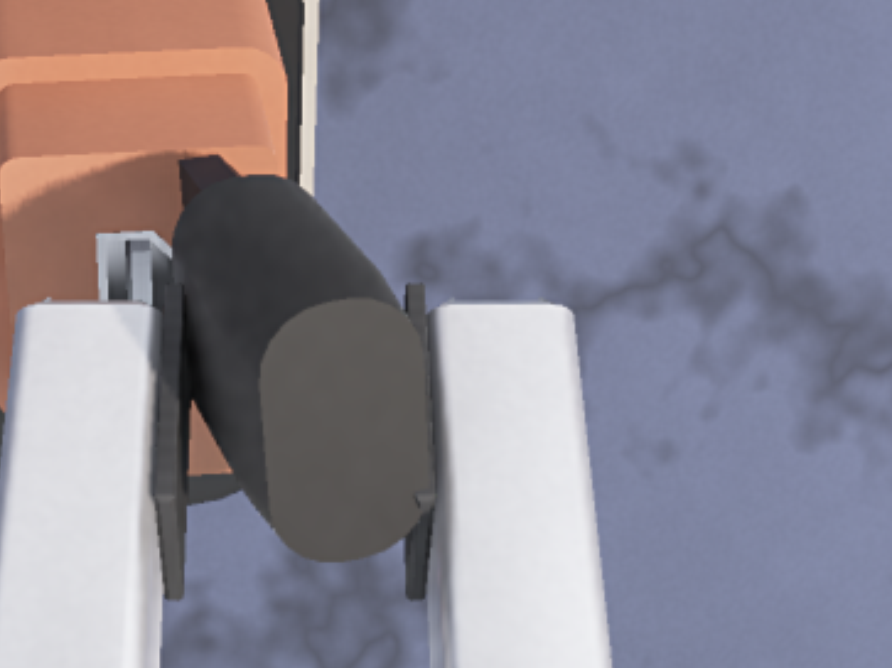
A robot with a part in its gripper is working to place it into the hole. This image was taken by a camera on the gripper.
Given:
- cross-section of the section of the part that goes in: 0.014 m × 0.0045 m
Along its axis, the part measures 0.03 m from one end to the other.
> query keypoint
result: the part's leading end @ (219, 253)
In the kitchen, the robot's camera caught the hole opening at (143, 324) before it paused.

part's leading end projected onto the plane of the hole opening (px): (216, 239)

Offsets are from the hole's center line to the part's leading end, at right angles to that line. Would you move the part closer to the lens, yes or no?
No

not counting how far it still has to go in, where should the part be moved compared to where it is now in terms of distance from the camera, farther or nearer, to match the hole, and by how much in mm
farther, 6 mm

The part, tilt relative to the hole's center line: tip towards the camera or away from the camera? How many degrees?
13° away

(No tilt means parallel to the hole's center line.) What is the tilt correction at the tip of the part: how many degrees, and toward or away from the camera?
13° toward the camera
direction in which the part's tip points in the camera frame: [-0.26, -0.38, 0.89]
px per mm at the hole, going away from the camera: 11.7

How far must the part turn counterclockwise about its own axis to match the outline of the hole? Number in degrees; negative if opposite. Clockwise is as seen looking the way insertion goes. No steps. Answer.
-2

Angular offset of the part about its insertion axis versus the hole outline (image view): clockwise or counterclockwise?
counterclockwise

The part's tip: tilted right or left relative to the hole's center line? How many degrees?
9° left

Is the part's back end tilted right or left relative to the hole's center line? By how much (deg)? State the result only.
9° right
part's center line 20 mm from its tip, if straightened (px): (254, 438)
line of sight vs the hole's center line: 36°
